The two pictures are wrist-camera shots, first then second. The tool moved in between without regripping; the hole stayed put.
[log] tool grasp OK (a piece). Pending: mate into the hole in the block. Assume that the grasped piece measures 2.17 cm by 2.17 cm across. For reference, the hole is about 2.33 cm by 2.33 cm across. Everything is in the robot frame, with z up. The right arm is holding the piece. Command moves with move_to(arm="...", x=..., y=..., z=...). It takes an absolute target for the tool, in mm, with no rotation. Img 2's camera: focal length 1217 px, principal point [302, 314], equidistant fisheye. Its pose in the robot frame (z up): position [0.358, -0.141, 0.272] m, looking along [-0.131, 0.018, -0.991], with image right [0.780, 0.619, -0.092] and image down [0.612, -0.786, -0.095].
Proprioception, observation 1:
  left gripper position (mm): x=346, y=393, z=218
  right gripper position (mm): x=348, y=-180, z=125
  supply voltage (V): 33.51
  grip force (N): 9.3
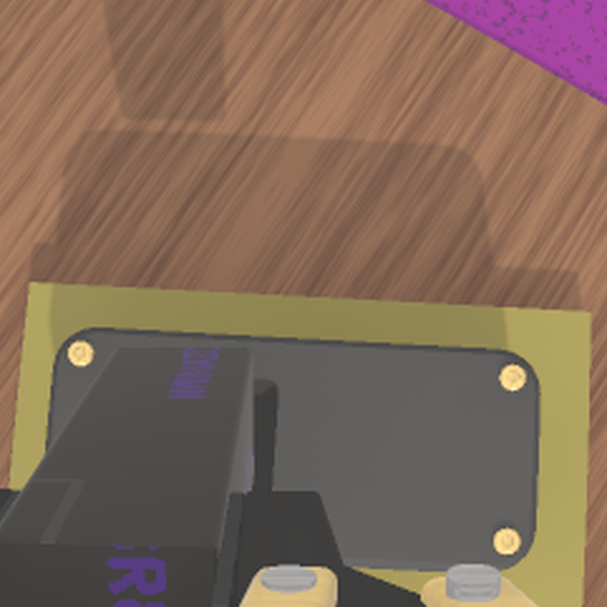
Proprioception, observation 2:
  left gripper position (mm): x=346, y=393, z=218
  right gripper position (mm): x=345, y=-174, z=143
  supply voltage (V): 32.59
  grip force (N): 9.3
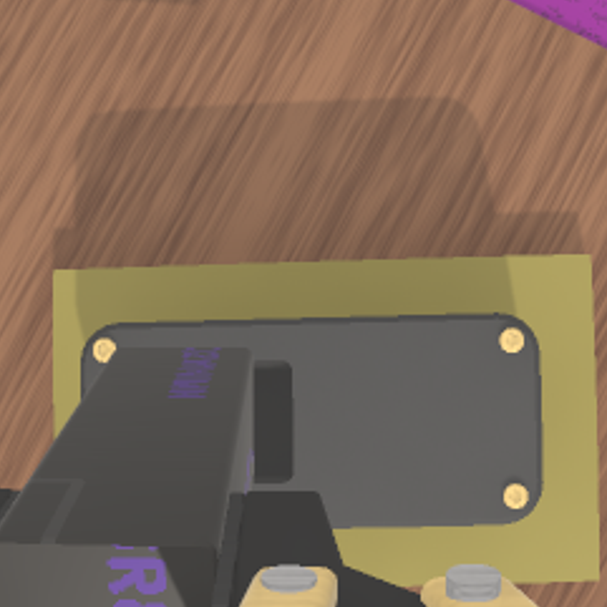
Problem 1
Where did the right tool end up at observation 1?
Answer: x=348, y=-180, z=125
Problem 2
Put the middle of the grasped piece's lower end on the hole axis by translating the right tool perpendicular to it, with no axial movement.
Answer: move_to(arm="right", x=347, y=-174, z=143)
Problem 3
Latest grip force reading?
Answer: 9.3 N
